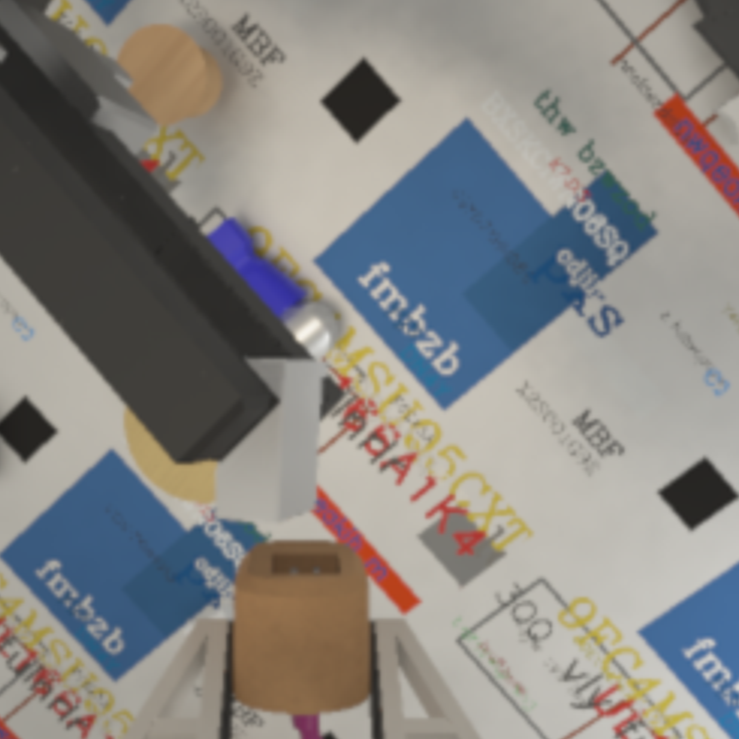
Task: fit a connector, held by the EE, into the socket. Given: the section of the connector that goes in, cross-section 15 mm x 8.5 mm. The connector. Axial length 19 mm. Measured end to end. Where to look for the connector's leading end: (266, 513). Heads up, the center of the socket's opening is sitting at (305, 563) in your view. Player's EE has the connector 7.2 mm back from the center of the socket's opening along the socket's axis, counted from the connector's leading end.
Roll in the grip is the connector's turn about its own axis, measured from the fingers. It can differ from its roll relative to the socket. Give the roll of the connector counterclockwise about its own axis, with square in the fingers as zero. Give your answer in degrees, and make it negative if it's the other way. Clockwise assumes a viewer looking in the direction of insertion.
0
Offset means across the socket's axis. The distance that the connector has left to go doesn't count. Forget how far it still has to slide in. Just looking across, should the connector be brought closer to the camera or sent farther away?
farther away
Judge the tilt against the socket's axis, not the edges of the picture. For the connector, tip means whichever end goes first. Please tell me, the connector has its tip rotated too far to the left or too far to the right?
Too far to the left.
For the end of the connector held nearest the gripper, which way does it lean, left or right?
right
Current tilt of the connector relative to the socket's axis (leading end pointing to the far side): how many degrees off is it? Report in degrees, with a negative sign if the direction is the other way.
0
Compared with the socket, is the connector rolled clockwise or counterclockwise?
Clockwise
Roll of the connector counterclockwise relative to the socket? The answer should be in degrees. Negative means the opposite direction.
-19
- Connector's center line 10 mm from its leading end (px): (270, 435)
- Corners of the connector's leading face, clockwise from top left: (212, 518), (256, 504), (317, 509), (278, 524)
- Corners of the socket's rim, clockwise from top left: (272, 552), (337, 552), (341, 574), (269, 574)
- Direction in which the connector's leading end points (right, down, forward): [-0.04, 0.99, 0.11]
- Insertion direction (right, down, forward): [0.00, 0.99, 0.10]
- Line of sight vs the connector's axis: 82°
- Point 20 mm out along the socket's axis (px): (305, 410)
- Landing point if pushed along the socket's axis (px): (267, 569)
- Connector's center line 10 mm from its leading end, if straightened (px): (266, 434)
